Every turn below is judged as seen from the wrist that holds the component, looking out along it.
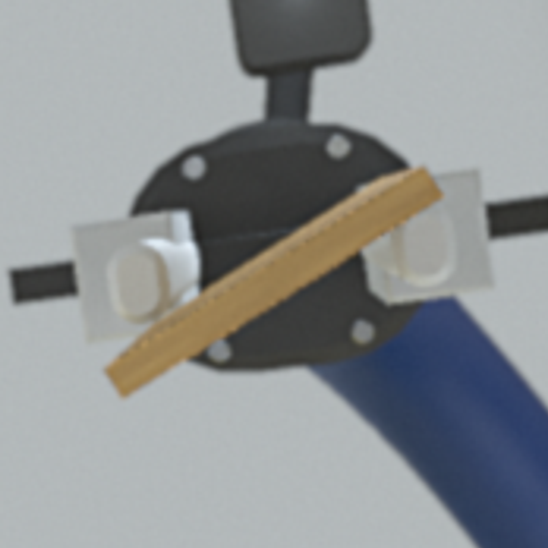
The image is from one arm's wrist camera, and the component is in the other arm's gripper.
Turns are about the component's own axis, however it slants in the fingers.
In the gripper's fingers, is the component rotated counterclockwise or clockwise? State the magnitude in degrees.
Clockwise, 25 degrees

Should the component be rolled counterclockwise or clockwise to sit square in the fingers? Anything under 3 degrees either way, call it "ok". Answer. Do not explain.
Counterclockwise
